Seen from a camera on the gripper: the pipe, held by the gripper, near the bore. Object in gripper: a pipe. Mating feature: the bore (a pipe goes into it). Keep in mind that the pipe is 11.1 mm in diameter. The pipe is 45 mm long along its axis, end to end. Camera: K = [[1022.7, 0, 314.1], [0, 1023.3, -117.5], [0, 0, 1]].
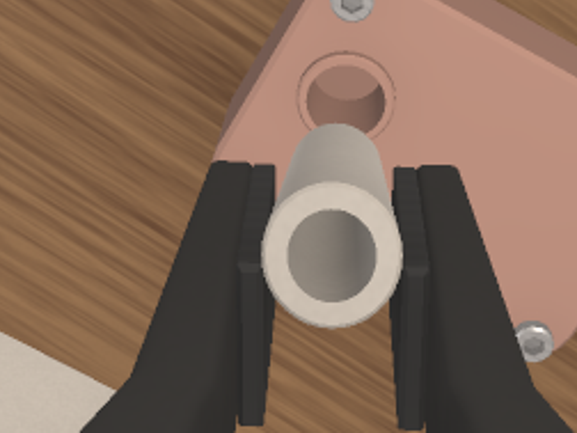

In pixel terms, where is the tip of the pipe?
(336, 169)

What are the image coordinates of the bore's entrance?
(345, 102)

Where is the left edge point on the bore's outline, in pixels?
(306, 99)

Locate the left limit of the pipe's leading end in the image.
(290, 166)

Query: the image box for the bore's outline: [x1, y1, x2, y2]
[306, 65, 385, 138]

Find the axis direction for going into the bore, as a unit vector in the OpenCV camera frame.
[0.05, -0.23, 0.97]

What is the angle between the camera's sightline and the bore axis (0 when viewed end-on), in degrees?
26°

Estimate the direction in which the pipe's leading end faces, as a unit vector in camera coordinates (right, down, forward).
[0.03, 0.13, 0.99]

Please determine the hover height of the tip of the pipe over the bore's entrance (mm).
21.5 mm

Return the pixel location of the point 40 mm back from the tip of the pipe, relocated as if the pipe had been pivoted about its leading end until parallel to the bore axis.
(320, 410)

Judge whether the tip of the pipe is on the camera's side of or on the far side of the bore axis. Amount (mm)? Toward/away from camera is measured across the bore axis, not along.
camera's side, 1.3 mm

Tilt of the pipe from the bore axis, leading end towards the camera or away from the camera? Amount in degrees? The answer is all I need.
away, 21°

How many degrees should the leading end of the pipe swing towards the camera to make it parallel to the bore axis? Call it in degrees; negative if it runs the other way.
21

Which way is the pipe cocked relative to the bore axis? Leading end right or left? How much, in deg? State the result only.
0°
